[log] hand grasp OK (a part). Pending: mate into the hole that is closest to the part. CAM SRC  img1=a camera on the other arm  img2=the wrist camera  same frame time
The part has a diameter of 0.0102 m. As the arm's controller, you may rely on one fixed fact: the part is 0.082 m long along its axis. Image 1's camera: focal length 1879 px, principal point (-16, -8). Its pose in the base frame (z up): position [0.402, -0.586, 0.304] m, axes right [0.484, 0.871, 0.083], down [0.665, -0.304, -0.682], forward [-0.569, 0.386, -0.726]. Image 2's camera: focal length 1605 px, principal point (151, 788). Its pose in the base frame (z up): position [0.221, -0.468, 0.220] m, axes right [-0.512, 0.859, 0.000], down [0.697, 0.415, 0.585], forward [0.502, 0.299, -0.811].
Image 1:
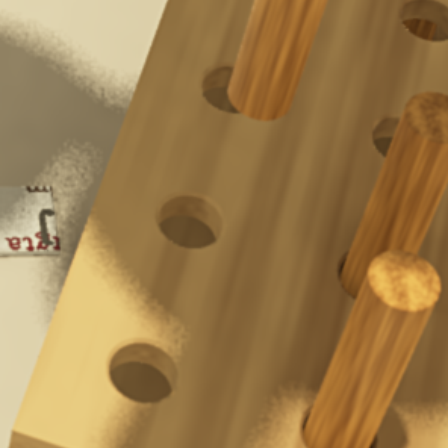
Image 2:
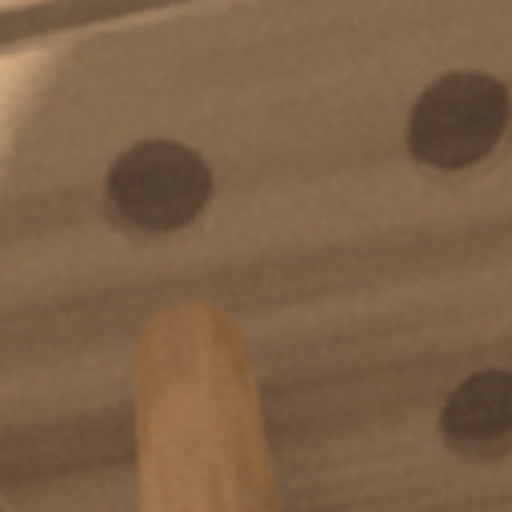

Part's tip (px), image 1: (259, 95)
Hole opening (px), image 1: (191, 219)
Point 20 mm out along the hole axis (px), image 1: (210, 147)
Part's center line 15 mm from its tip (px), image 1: (280, 32)
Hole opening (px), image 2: (160, 196)
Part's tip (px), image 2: (192, 357)
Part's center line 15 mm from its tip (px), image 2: (199, 427)
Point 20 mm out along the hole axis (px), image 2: (161, 256)
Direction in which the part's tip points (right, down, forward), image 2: [-0.02, -0.60, 0.80]
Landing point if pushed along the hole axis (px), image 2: (185, 242)
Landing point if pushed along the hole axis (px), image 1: (222, 221)
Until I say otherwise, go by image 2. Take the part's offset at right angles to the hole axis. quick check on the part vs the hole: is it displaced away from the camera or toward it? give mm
away from the camera, 5 mm
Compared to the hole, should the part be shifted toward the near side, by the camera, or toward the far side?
Toward the near side, 5 mm.
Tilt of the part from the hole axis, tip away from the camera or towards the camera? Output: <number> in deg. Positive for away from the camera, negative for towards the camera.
-1
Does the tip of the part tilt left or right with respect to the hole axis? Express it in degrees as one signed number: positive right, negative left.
-1
